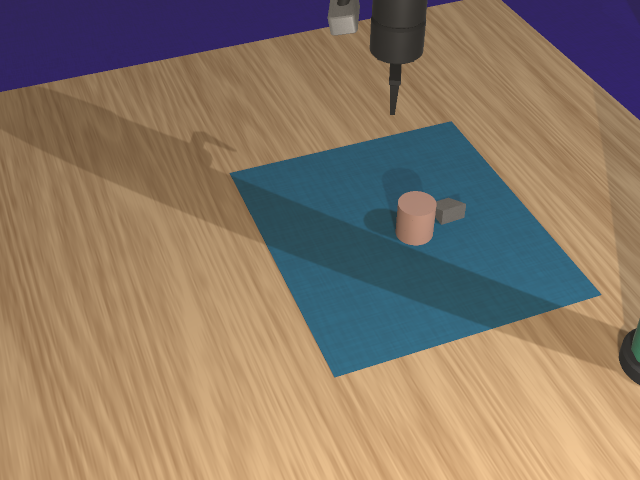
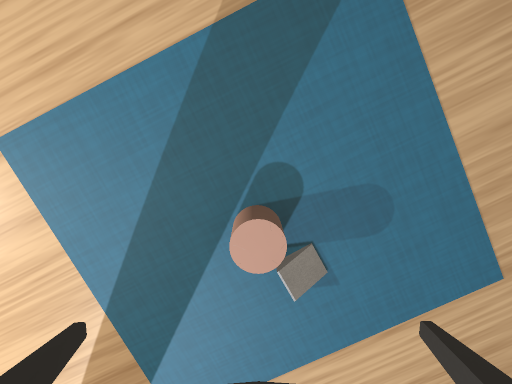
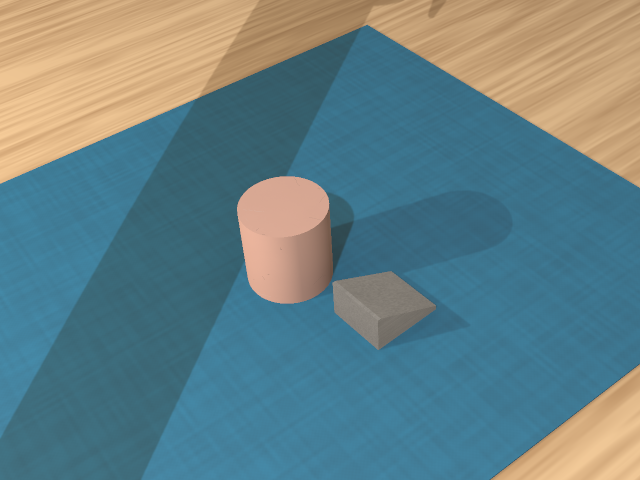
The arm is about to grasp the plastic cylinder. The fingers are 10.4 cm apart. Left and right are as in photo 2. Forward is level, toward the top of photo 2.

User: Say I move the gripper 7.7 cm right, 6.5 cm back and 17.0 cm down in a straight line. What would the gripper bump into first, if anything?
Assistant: Nothing
